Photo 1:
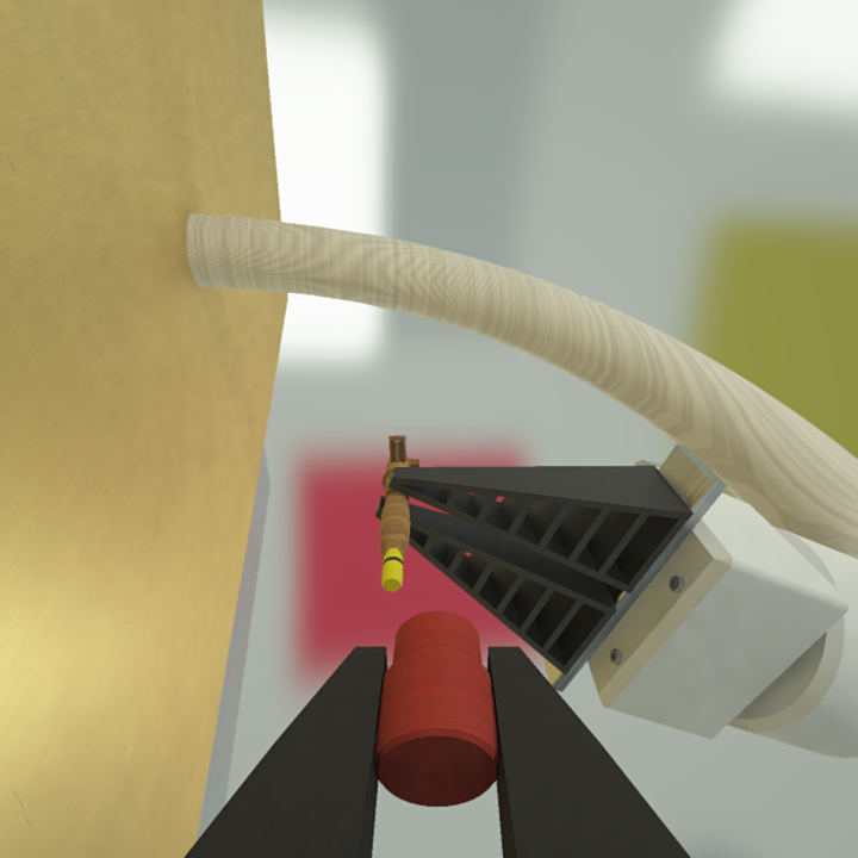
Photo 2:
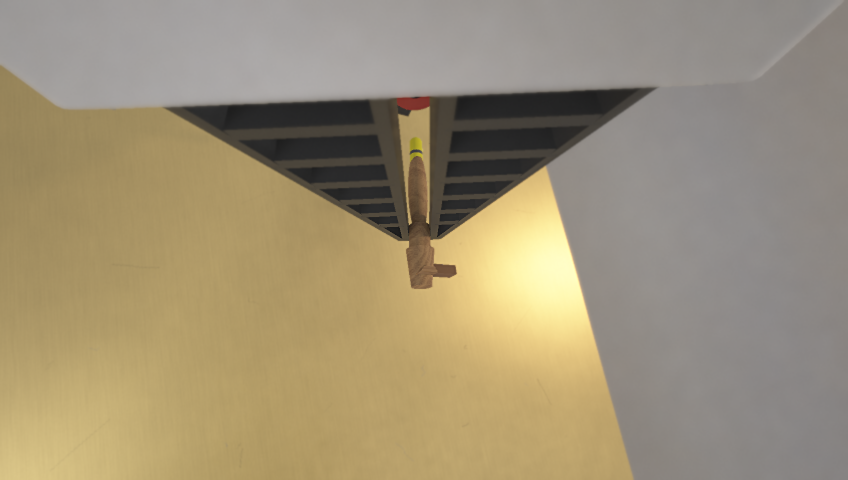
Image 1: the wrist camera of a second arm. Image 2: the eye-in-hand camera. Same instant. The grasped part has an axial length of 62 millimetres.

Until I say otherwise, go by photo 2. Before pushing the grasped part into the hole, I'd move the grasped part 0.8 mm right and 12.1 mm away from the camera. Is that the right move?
No. That move goes the wrong way. Swing the grasped part's rear end 3° towards the camera, pivoting on its tip. Move the grasped part 0.8 mm right and 12.1 mm towards the camera. Then guide it straight in.
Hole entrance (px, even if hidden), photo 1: (437, 641)
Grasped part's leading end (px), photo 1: (391, 585)
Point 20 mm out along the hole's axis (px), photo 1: (437, 579)
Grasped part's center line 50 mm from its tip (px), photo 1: (397, 478)
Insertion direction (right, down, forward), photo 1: [0.00, 0.43, -0.90]
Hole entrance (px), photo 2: (415, 92)
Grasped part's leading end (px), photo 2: (415, 140)
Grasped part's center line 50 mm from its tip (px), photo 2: (420, 254)
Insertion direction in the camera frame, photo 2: [-0.05, -0.92, 0.39]
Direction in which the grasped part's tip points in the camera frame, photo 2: [-0.04, -0.94, 0.34]
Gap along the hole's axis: 13.5 mm
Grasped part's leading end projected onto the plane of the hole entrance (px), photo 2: (414, 115)
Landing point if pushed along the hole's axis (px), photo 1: (386, 627)
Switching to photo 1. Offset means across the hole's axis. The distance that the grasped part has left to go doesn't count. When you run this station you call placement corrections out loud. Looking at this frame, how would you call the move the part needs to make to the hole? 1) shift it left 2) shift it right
2
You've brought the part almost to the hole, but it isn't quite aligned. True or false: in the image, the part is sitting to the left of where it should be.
True
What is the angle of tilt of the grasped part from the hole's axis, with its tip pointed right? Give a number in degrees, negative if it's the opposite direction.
3
